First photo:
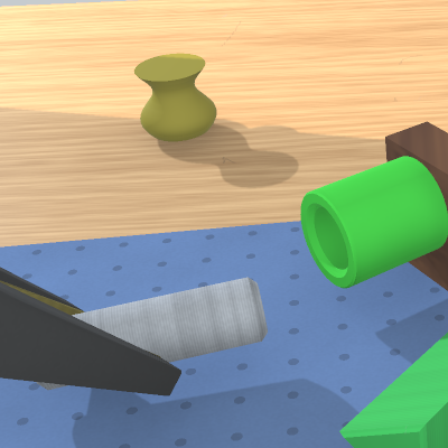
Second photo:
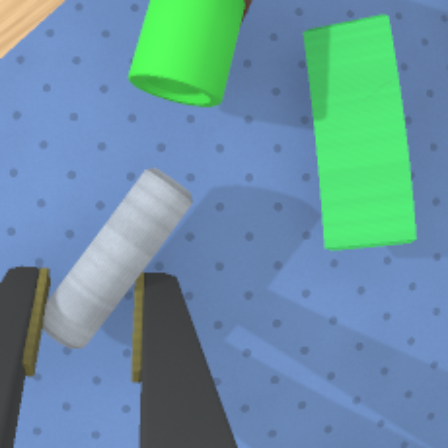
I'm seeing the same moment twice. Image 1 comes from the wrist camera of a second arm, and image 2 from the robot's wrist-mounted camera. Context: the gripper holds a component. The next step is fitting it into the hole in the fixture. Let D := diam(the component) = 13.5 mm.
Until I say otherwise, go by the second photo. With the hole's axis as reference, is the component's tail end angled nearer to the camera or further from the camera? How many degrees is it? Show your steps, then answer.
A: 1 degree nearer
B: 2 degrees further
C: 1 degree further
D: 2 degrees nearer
If it were straight, the component would be seen about 85° from end-on
It's seen about 87° from end-on
Its tail end leans 87 - 85 = 2° further from the camera, so its tip points nearer to the camera
Answer: B

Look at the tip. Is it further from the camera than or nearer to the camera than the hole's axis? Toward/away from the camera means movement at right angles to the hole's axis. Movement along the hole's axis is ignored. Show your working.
The second photo: tip at (173, 180), hole at (174, 91)
The first photo: tip at (262, 307), hole at (326, 240)
Let g be the gap along the axis, d the offset away from the second photo's camera, and s the offset to the right in the second photo
s ≈ 5.1 mm
In the second photo it looks 20.1 mm out along the axis: 0.97 g + 0.23 d = 20.1
In the first photo it looks 7.7 mm across the axis (down is positive): 0.82 d + 0.57 s = 7.7
Solving: g = 19.3 mm, d = 5.8 mm
Answer: Further
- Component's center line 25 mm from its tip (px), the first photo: (139, 334)
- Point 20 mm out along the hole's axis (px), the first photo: (243, 274)
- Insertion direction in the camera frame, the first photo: [0.80, -0.34, 0.49]
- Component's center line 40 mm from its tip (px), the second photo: (71, 316)
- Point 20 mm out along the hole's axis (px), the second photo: (151, 176)
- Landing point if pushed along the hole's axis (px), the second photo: (193, 102)
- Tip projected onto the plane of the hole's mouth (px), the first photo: (341, 273)

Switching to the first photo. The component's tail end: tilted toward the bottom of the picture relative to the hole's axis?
No

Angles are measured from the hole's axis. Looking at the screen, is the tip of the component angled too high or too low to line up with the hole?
Too low
